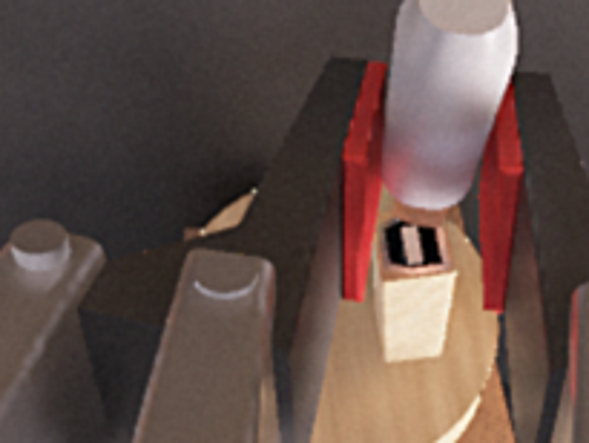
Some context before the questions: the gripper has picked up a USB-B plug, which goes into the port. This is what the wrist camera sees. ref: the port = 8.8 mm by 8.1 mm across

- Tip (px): (418, 201)
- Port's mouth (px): (412, 242)
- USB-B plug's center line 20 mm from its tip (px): (432, 139)
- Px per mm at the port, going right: 6.5
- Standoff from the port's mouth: 7.1 mm
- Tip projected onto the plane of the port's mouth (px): (417, 222)
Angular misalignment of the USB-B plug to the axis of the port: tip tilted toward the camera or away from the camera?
Away
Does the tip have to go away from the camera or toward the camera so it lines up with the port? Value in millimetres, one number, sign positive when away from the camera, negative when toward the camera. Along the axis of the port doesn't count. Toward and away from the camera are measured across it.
-3.7
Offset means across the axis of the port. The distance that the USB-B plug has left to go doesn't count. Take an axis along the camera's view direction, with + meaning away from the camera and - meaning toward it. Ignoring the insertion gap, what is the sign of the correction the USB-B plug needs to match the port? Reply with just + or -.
-
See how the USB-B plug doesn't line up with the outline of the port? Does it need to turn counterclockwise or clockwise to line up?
counterclockwise
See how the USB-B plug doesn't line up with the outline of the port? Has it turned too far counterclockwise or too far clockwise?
clockwise
